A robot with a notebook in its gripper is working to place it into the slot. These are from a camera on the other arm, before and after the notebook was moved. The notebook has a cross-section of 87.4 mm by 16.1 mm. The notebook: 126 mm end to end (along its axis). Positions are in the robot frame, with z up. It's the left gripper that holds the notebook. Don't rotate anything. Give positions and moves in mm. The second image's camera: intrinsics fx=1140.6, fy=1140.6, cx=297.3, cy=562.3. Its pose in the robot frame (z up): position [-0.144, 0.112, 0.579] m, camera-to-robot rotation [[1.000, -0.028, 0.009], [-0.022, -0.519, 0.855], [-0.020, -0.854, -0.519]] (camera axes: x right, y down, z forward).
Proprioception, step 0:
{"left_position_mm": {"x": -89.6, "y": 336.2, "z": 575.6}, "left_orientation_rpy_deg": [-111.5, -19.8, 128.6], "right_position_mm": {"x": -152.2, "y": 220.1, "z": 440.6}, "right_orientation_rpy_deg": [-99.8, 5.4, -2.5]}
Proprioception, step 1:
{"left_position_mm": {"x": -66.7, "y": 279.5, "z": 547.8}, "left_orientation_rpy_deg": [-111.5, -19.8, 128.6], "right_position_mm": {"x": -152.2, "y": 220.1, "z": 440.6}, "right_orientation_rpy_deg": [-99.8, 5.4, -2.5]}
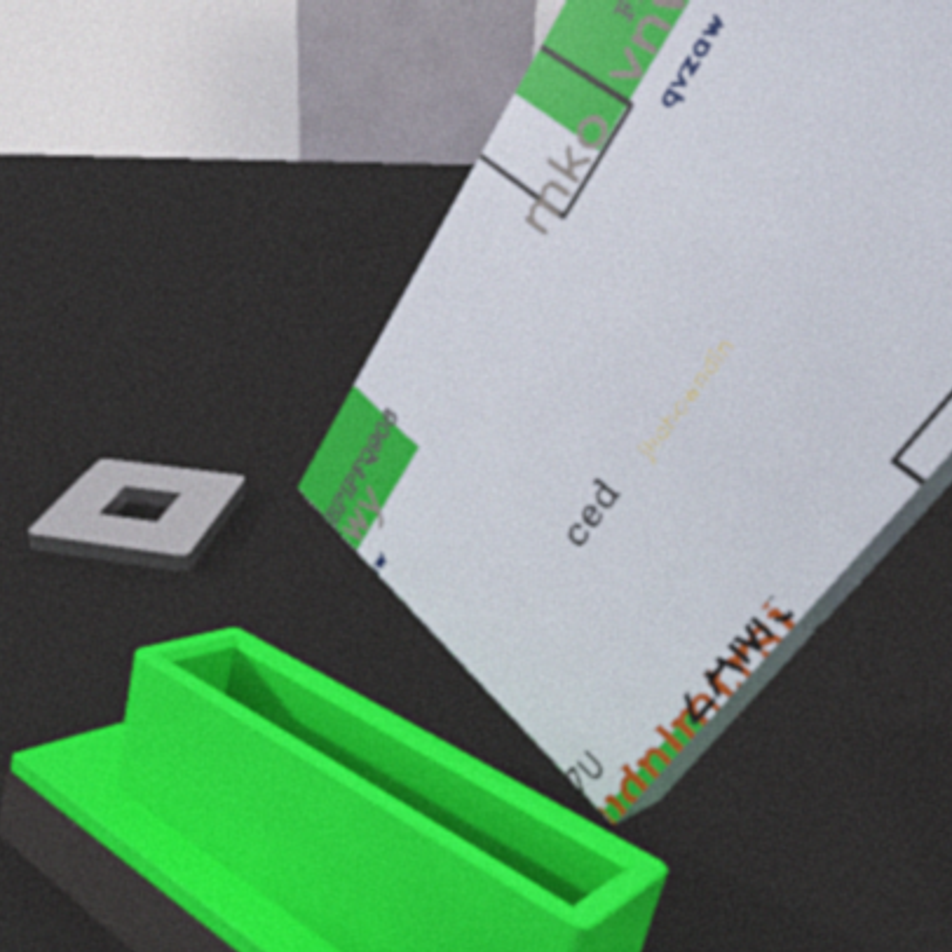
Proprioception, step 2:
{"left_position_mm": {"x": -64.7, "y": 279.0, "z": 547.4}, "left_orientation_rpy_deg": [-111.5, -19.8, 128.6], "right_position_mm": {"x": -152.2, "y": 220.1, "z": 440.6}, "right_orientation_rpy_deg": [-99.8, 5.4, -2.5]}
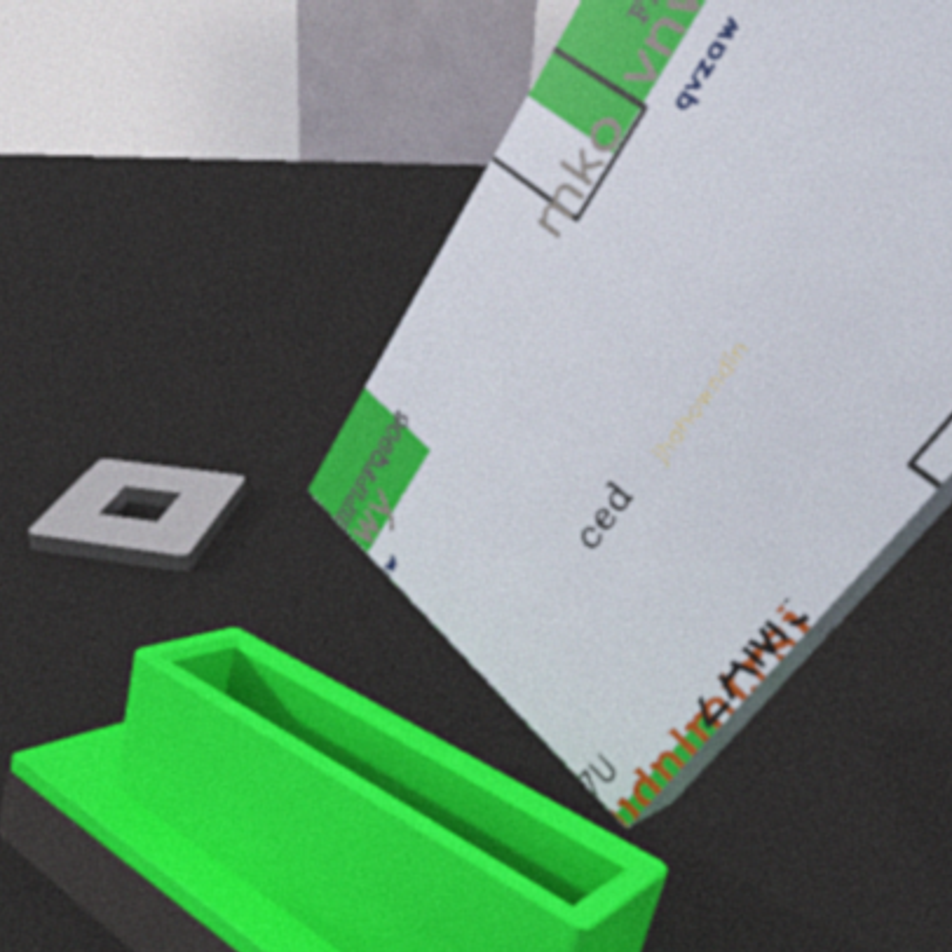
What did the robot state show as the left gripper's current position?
{"x": -64.7, "y": 279.0, "z": 547.4}
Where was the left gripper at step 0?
{"x": -89.6, "y": 336.2, "z": 575.6}
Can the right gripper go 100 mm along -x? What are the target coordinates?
{"x": -252.2, "y": 220.1, "z": 440.6}
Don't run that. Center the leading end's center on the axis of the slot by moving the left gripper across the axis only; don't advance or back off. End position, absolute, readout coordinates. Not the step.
{"x": -81.4, "y": 262.3, "z": 554.7}
